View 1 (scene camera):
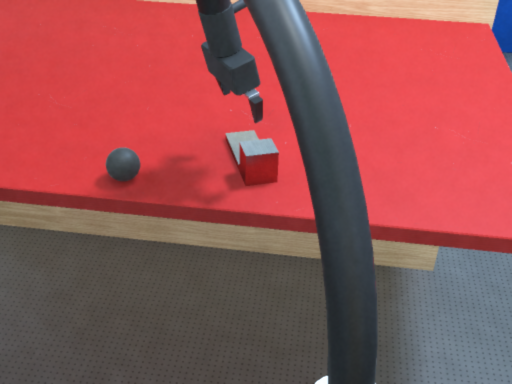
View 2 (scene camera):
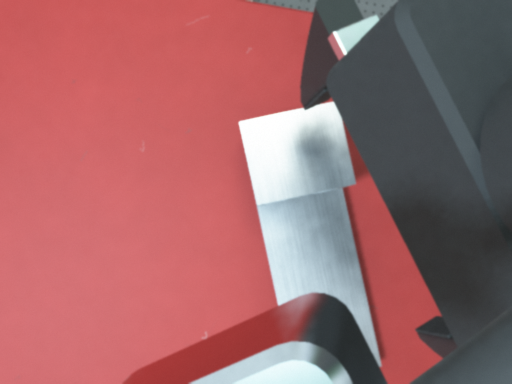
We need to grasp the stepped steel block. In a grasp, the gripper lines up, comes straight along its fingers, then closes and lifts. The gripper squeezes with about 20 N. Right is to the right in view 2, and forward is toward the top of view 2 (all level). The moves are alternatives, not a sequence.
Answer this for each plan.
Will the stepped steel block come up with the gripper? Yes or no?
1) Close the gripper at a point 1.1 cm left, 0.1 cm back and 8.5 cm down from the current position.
No
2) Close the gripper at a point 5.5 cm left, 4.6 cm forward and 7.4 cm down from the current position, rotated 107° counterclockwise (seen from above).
No
